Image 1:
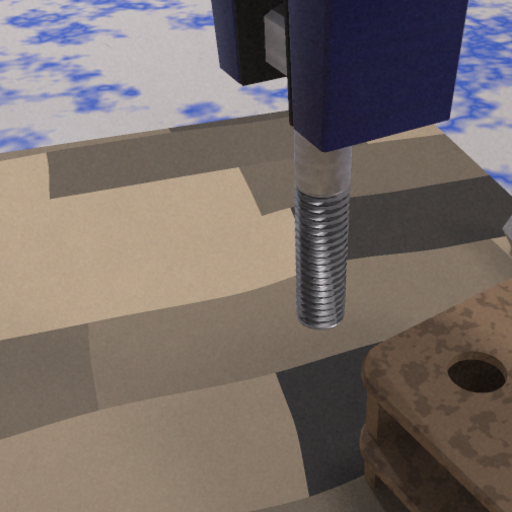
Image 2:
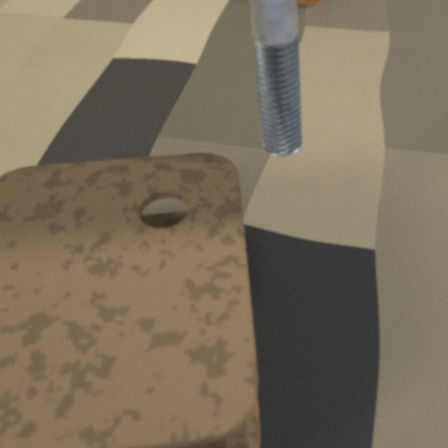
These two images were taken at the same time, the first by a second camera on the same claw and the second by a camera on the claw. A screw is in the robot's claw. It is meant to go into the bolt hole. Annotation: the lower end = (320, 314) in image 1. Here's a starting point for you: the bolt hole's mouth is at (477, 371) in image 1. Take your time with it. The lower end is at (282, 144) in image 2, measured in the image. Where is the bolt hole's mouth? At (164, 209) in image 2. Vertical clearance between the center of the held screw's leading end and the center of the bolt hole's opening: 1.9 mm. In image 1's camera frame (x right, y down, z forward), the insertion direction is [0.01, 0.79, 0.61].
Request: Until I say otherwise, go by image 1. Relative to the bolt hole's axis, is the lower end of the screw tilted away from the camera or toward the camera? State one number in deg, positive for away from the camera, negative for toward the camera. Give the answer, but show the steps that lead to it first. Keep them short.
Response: Lower end at (320, 314)
20 mm back along its center line: (322, 211)
If it were straight, that would be at (318, 208)
The difference has a component of 2.8 px toward the camera
At about 3.73 px/mm, that's 2.8 / 3.73 = 0.8 mm
Its top leans asin(0.8 / 20) = 2° that way, so its lower end points away from the camera
Final answer: 2

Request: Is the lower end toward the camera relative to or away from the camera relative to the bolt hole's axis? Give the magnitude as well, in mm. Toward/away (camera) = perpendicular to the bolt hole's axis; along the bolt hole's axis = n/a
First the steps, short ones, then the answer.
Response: Image 1: lower end at (320, 314), bolt hole at (477, 371)
Image 2: lower end at (282, 144), bolt hole at (164, 209)
Let g be the gap along the axis, d the offset away from image 1's camera, and s the offset to the right in image 1
s ≈ -24.8 mm
In image 1 it looks 4.4 mm out along the axis: 0.73 g + 0.68 d + 0.11 s = 4.4
In image 2 it looks 7.8 mm out along the axis: 0.7 g - 0.56 d - 0.45 s = 7.8
Solving: g = 1.9 mm, d = 8.4 mm
Final answer: away, 8.4 mm

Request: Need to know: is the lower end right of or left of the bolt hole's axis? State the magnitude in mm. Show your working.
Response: Lower end at (320, 314), bolt hole at (477, 371)
Gap along the axis ≈ 1.9 mm
Pushed straight in, it lands at (320, 323)
Its miss has a component of 159.2 px left
Scale that way ≈ 6.42 px/mm
Offset = 159.2 / 6.42 = 24.8 mm
Final answer: left, 24.8 mm
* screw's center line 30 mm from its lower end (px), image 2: (273, 6)
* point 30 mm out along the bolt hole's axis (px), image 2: (138, 66)
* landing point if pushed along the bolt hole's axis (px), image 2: (282, 151)
